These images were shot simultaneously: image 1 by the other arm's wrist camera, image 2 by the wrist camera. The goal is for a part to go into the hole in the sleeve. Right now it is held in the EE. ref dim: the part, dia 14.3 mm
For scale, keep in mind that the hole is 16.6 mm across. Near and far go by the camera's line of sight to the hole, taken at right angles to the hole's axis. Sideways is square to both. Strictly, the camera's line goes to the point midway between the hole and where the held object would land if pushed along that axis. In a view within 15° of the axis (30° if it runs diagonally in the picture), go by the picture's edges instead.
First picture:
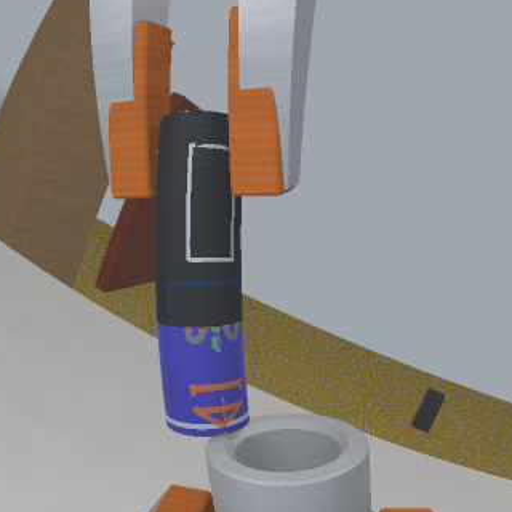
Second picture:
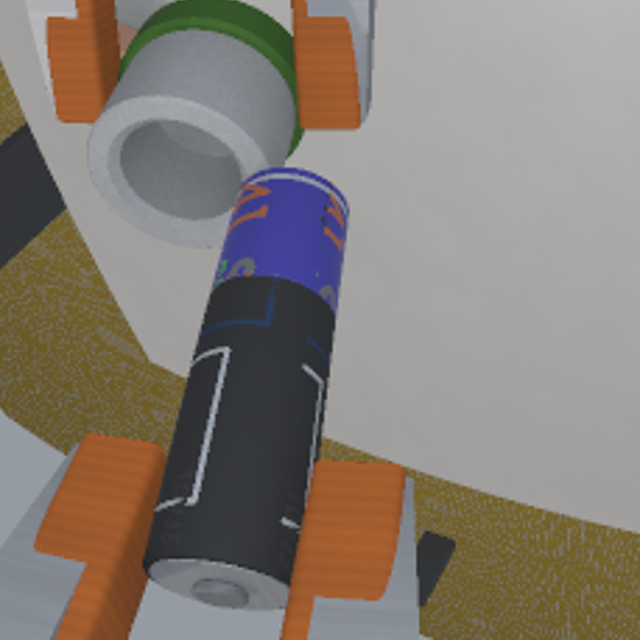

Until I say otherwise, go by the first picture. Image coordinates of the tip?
x=208, y=422

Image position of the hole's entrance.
x=286, y=442

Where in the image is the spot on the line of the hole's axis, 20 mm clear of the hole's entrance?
x=278, y=317

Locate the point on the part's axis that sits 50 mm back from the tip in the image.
x=202, y=121

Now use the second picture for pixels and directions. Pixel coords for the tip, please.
x=292, y=206

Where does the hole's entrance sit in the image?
x=177, y=179

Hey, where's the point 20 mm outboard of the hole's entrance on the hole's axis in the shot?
x=130, y=294

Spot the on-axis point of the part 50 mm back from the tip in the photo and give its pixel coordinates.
x=221, y=587

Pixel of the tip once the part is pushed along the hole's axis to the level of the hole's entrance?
x=293, y=204

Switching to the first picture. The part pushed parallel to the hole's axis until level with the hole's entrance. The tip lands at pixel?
x=208, y=424

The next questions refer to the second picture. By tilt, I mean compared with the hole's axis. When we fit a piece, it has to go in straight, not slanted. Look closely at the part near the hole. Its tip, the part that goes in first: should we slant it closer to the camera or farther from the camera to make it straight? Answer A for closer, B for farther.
B

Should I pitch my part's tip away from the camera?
Yes.

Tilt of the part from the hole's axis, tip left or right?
left

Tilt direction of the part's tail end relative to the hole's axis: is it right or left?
right

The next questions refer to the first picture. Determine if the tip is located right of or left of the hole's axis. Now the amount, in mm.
left, 12.4 mm

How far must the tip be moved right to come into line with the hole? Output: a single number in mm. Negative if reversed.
+12.4
